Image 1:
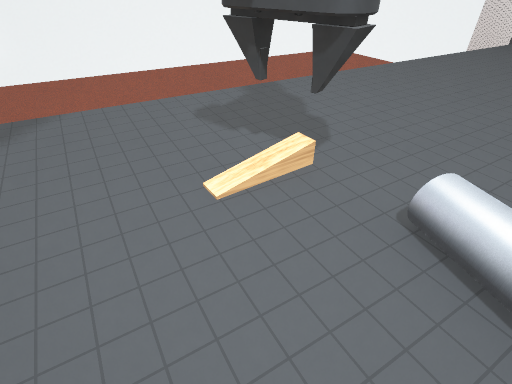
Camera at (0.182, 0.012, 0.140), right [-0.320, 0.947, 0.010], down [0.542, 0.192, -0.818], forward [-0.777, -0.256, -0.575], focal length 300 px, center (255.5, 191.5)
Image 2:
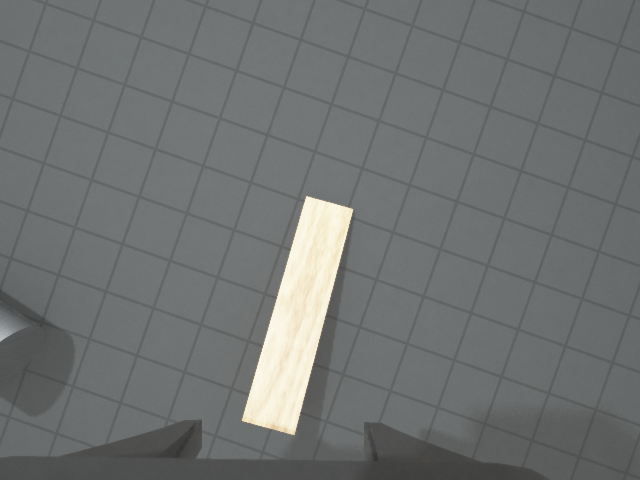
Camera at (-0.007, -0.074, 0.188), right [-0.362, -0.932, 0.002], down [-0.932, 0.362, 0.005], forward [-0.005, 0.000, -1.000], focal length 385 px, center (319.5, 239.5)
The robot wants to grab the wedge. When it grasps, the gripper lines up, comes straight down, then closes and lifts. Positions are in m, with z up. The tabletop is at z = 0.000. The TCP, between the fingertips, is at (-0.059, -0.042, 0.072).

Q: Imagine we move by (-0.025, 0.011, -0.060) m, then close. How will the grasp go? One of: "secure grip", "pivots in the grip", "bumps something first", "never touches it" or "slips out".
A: slips out
